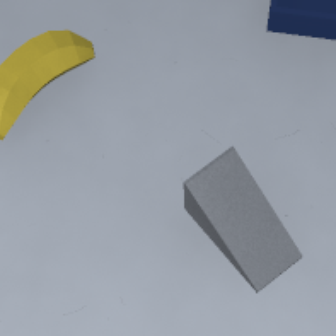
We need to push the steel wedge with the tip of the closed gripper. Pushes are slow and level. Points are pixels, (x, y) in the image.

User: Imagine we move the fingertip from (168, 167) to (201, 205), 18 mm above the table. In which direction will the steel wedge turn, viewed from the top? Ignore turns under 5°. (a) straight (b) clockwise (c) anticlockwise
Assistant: c
